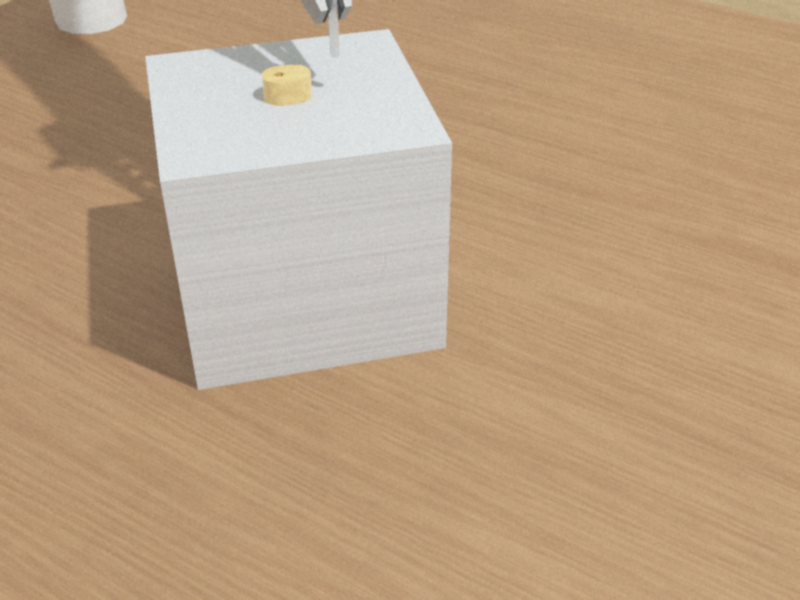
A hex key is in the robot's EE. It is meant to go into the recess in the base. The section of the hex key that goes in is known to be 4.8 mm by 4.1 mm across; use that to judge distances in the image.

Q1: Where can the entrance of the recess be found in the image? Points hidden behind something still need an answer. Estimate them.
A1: (278,74)
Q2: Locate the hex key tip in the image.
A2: (335,55)
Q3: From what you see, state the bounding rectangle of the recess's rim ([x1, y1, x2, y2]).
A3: [273, 72, 284, 76]
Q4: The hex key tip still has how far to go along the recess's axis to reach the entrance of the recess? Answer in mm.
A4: 6 mm
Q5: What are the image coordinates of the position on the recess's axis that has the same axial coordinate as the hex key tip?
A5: (277,62)
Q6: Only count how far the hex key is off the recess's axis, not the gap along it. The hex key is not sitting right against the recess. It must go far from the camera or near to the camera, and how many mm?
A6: Near to the camera, by 3 mm.
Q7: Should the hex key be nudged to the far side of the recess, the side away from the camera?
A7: No
